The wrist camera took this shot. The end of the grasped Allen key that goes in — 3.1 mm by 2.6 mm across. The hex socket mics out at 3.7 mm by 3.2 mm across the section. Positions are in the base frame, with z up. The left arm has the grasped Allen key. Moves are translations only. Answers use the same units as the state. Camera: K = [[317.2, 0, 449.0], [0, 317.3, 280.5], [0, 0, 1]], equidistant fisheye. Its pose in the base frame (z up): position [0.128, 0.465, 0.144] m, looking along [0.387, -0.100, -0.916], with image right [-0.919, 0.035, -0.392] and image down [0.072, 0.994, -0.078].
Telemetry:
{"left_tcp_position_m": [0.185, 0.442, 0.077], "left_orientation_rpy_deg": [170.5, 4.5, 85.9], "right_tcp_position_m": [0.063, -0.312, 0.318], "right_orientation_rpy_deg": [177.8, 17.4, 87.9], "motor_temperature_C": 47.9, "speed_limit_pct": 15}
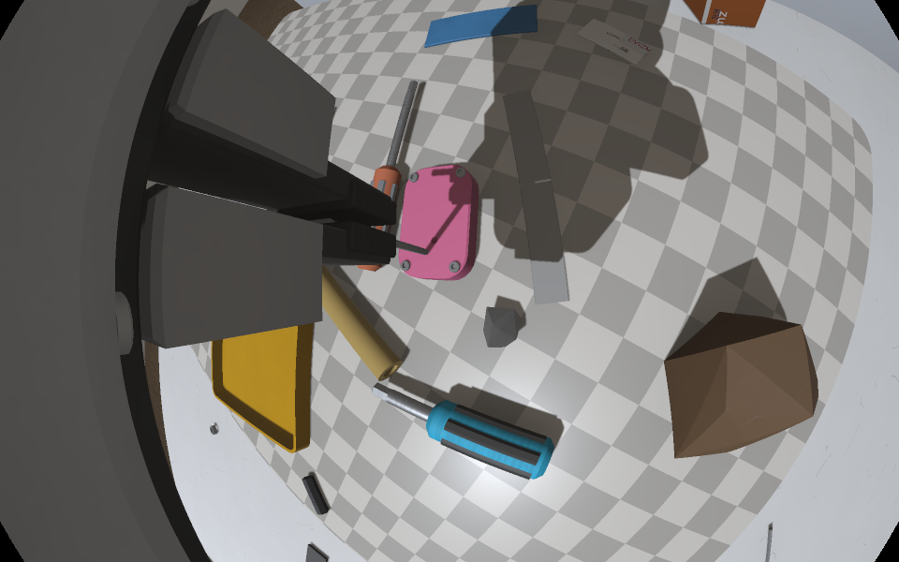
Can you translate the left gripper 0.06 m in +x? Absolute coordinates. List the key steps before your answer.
Now at [0.185, 0.442, 0.077]
Move by [0.060, 0.000, 0.000]
x: 0.185 + 0.060 = 0.245
y: 0.442 + 0.000 = 0.442
z: 0.077 + 0.000 = 0.077
=> [0.245, 0.442, 0.077]
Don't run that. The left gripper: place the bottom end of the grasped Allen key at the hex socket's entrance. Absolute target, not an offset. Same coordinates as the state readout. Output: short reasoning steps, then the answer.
Now at [0.185, 0.442, 0.077]
Move by [-0.004, -0.005, 0.000]
x: 0.185 - 0.004 = 0.181
y: 0.442 - 0.005 = 0.437
z: 0.077 + 0.000 = 0.077
=> [0.181, 0.437, 0.077]
